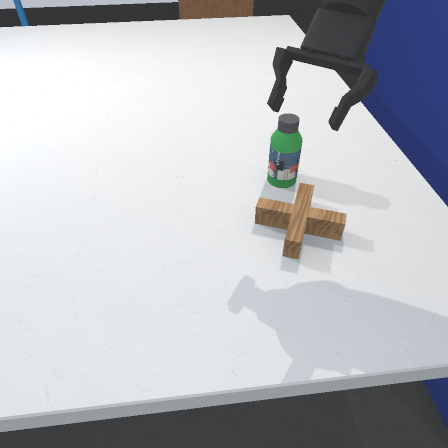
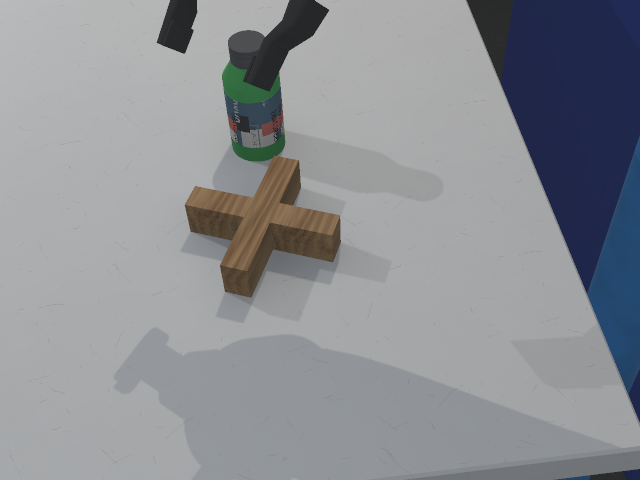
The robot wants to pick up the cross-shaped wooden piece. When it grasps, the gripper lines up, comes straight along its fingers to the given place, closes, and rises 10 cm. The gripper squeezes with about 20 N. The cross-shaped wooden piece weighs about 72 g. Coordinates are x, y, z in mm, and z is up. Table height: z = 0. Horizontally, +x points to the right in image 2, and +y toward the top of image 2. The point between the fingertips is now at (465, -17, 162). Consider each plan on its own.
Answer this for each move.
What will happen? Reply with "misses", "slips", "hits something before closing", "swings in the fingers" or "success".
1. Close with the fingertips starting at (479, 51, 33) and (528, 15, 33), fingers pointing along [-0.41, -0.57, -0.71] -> hits something before closing
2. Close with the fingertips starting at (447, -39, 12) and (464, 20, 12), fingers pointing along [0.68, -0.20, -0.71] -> success
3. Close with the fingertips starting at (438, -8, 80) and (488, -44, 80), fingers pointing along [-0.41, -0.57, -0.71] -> misses
